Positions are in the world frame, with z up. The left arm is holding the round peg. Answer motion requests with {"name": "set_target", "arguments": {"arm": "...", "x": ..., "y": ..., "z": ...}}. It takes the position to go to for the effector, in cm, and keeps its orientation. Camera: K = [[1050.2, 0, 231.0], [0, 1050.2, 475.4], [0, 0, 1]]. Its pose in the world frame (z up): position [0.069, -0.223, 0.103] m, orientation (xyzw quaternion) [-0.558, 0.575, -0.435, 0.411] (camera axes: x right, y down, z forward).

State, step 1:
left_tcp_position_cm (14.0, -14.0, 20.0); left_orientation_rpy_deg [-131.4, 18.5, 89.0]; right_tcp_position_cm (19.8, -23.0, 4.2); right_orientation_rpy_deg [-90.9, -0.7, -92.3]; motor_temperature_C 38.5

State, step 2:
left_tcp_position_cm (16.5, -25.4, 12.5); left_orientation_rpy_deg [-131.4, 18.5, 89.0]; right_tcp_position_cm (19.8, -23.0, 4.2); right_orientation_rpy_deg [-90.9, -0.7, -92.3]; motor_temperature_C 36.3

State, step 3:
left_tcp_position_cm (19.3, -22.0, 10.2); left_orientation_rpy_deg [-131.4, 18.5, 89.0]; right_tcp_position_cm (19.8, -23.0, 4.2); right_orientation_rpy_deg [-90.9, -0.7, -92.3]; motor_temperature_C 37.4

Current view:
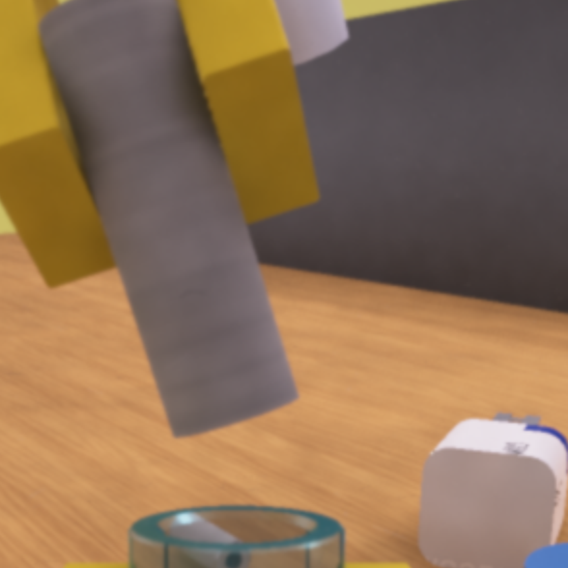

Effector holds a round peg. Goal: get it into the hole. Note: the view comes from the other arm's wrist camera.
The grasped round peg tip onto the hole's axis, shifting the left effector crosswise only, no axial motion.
{"name": "set_target", "arguments": {"arm": "left", "x": 19.3, "y": -22.0, "z": 10.2}}
